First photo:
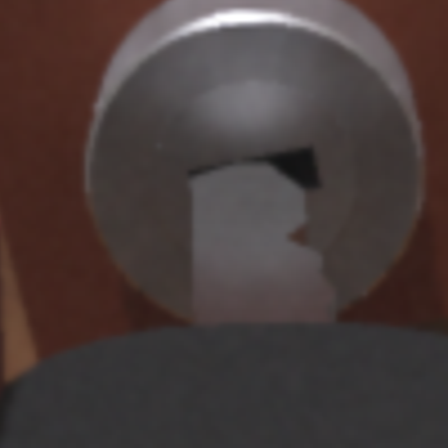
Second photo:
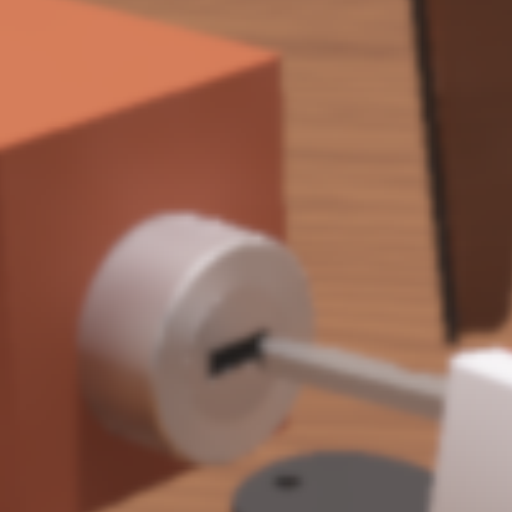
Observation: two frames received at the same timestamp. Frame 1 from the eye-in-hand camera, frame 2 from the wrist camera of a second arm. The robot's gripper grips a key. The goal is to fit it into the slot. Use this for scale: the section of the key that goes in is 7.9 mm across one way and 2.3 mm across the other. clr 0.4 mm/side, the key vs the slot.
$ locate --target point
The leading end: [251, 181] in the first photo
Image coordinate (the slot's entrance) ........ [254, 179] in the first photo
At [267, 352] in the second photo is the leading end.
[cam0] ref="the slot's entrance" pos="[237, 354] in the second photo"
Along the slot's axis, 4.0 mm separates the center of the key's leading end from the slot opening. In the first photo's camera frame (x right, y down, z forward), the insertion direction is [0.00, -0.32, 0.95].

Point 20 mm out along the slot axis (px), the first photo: [251, 288]
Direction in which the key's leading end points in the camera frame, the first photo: [-0.04, -0.27, 0.96]
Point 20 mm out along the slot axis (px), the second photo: [390, 407]
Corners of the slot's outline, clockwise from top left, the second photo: [205, 352], [267, 326], [268, 355], [207, 381]
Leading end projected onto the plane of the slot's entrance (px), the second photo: [237, 341]
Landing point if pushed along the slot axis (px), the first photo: [251, 161]

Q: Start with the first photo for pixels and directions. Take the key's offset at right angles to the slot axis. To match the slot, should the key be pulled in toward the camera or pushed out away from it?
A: Pushed out

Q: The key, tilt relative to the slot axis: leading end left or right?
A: Left

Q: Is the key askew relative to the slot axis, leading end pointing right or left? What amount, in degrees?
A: 2 degrees left

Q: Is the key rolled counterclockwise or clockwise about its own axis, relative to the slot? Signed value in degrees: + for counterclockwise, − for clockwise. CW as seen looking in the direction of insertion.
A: -12

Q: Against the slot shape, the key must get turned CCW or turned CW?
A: CCW

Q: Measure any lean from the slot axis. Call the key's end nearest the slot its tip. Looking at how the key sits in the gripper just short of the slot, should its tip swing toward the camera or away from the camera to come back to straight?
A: Its tip should swing 3° toward the camera.

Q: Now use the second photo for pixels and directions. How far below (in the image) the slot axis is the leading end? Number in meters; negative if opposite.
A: -0.0011
